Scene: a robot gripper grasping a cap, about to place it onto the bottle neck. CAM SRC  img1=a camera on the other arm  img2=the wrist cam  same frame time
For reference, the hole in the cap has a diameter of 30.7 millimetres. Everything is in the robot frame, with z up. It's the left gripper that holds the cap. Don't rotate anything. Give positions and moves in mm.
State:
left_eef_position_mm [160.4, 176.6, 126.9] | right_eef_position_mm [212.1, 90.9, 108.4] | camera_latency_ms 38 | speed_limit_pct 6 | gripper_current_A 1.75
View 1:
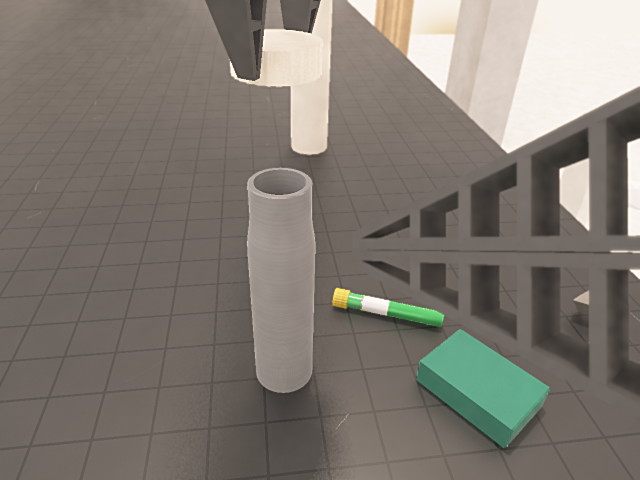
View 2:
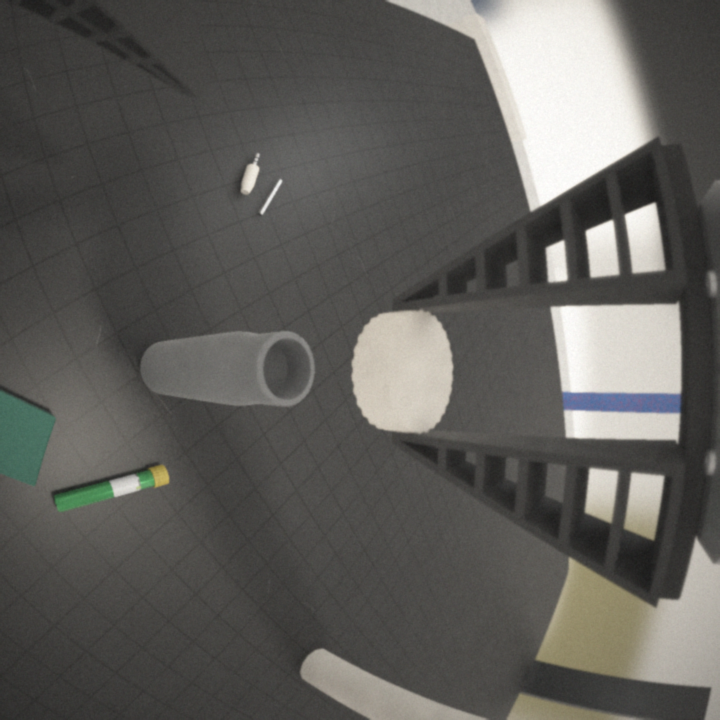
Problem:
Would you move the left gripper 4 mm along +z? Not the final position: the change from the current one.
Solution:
[0.0, 0.0, 4.0]
